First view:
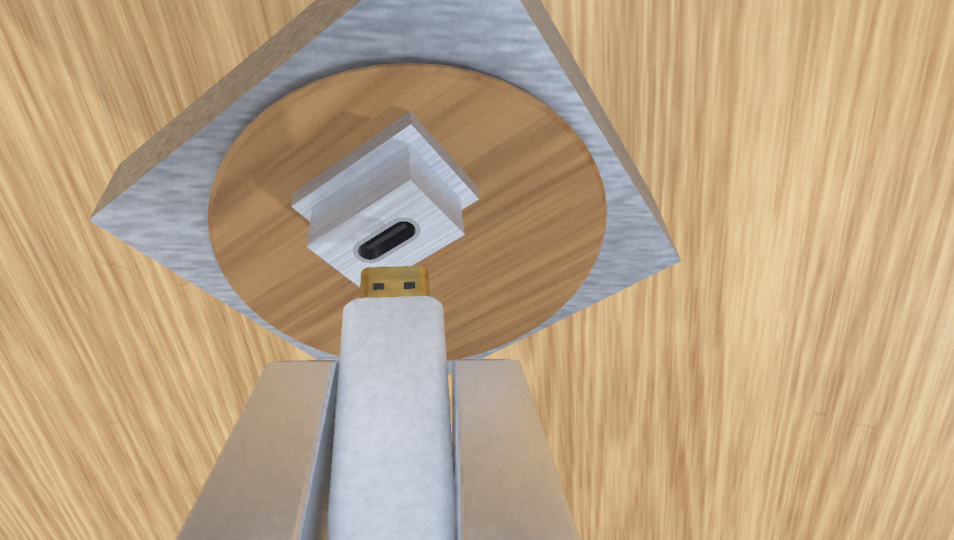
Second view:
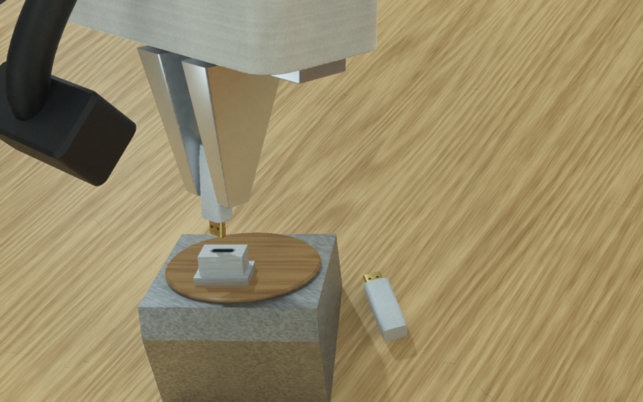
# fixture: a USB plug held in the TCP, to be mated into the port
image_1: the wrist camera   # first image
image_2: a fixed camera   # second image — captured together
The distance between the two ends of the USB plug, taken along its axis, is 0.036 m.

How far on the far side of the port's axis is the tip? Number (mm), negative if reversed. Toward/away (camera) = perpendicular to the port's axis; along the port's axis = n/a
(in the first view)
-0.9
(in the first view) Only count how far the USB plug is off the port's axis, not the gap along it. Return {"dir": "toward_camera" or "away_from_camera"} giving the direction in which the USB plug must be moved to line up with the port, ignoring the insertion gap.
{"dir": "away_from_camera"}
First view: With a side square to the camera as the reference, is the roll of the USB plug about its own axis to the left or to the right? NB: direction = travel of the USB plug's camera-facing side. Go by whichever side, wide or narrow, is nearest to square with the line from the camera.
Left
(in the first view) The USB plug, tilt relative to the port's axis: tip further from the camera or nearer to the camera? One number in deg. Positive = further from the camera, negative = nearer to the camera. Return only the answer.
-4
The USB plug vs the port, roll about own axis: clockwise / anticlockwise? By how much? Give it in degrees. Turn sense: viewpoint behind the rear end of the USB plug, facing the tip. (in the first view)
Clockwise, 37°
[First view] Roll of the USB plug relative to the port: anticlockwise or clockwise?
Clockwise
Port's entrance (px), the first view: [386, 240]
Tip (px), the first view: [394, 271]
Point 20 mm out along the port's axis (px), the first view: [386, 364]
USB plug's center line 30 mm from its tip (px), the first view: [393, 520]
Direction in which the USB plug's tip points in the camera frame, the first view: [-0.09, -0.75, 0.65]
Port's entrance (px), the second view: [222, 250]
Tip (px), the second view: [217, 235]
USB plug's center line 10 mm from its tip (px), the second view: [216, 210]
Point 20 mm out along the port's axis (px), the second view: [218, 203]
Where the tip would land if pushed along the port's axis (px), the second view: [219, 250]
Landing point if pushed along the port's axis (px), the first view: [394, 235]
